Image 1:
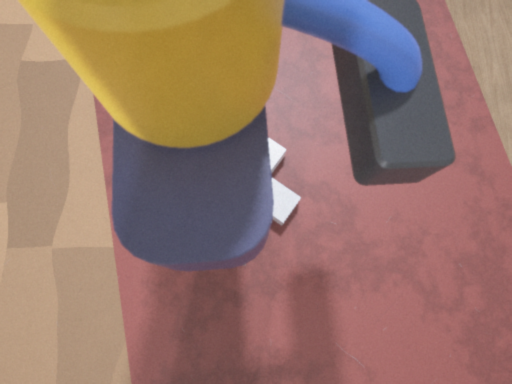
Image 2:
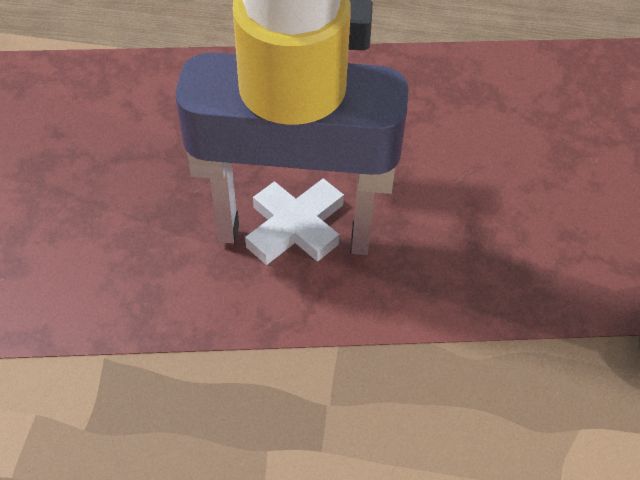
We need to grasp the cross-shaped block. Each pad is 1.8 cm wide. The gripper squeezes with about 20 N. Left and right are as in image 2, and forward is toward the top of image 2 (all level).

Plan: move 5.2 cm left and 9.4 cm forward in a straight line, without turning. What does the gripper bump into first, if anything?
The cross-shaped block
